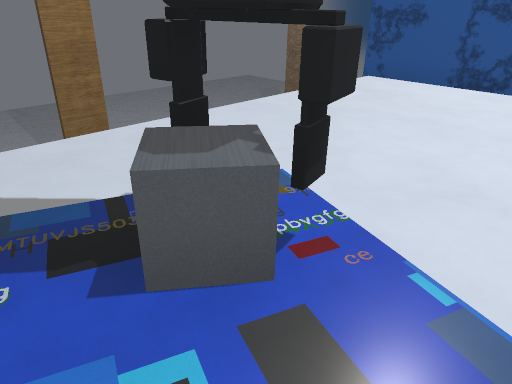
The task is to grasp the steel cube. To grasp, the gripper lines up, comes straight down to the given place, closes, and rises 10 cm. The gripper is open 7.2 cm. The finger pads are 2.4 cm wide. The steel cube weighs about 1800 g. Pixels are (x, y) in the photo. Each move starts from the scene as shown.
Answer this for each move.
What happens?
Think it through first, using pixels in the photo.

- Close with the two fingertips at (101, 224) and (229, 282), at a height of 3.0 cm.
Way in: clear.
The fingers overlap it by 3.1 cm from their tips.
They meet a corner or a slope.
That's too steep for friction to hold.
Answer: It slips out as the fingers close.

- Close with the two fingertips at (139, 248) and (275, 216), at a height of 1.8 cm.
Way in: a finger hits the steel cube at (130, 172).
Answer: A finger hits the steel cube on the way in.
